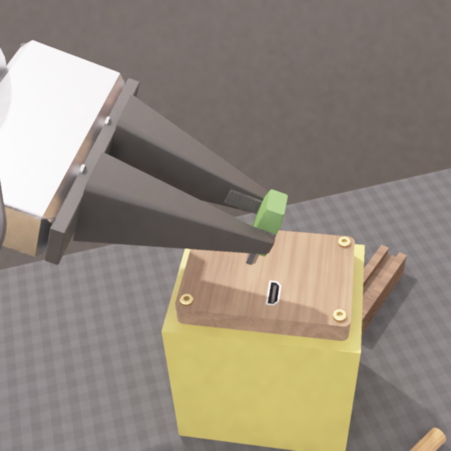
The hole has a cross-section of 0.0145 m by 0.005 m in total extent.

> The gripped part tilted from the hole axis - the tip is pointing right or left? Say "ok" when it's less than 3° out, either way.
left

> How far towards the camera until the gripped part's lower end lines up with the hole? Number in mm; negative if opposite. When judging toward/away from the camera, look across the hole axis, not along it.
0.9

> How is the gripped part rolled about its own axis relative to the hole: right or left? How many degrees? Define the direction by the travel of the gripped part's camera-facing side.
left, 1.3°

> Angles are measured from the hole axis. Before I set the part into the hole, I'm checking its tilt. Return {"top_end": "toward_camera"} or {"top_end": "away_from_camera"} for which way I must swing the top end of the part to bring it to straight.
{"top_end": "away_from_camera"}

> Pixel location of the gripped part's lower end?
(252, 254)

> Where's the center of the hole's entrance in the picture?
(273, 293)

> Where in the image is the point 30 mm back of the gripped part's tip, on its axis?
(272, 212)

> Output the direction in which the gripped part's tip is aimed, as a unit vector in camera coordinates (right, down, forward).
[-0.27, 0.66, 0.71]

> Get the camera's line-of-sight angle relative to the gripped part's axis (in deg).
43.8°

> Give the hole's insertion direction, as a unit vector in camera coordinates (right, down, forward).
[0.04, 0.72, 0.69]

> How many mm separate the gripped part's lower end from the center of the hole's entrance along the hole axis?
26.8 mm

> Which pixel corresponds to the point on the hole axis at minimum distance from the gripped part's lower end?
(274, 255)

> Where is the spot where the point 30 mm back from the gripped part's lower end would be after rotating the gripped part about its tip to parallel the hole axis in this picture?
(251, 207)

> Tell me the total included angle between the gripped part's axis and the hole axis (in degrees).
18.1°
